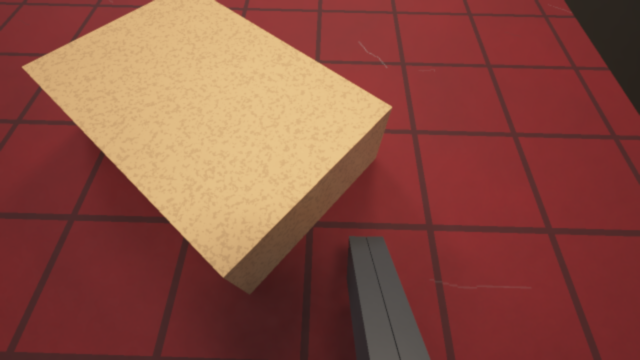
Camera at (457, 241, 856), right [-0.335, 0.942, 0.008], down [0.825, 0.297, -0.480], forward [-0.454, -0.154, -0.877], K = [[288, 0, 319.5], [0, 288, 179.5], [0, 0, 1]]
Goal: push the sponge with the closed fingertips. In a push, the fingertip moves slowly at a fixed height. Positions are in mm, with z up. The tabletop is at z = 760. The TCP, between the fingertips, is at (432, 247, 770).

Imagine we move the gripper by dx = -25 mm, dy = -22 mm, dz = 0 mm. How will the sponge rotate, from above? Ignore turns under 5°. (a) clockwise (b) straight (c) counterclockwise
c

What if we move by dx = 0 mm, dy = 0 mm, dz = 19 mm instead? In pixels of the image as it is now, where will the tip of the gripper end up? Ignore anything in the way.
(375, 237)
